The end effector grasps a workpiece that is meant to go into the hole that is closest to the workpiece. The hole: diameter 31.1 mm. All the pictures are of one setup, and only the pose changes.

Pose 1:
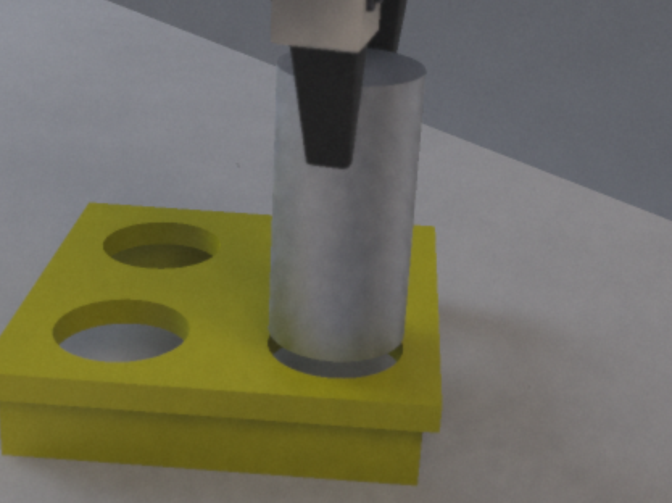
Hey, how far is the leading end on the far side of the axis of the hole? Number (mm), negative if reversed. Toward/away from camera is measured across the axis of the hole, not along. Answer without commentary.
0.0
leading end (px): (336, 328)
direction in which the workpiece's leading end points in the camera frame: [-0.05, 0.90, 0.42]

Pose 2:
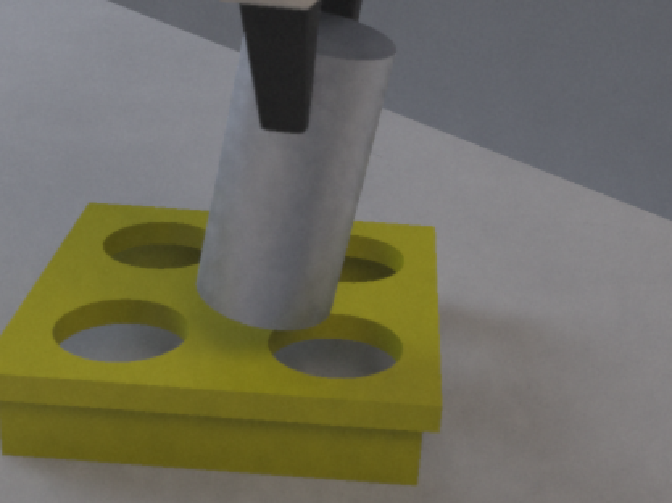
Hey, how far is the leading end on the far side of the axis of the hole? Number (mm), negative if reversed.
-0.4
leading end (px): (264, 293)
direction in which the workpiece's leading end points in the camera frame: [-0.22, 0.86, 0.45]

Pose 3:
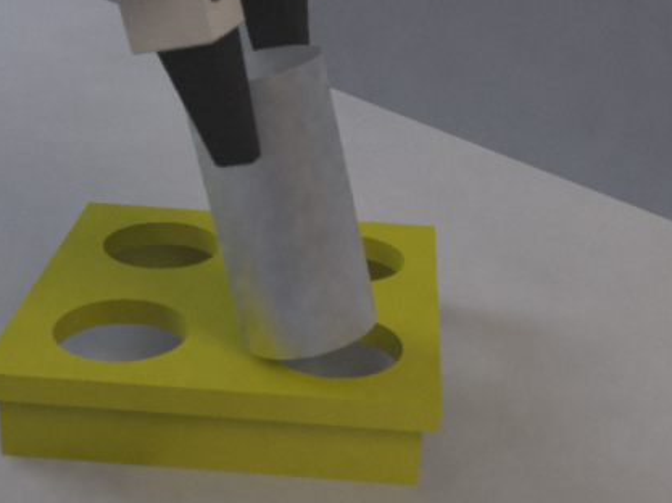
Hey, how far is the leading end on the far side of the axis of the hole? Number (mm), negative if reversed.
-0.3
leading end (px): (310, 327)
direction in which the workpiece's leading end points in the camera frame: [0.20, 0.91, 0.36]

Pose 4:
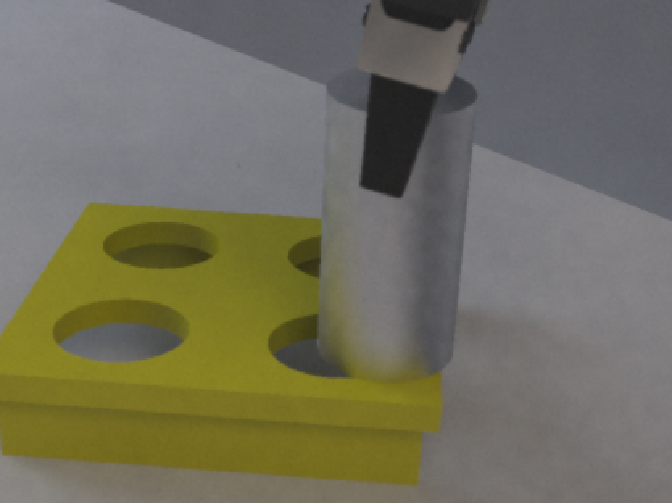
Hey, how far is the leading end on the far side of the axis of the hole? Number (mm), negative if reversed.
-1.1
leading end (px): (385, 345)
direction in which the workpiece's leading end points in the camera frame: [-0.04, 0.88, 0.48]
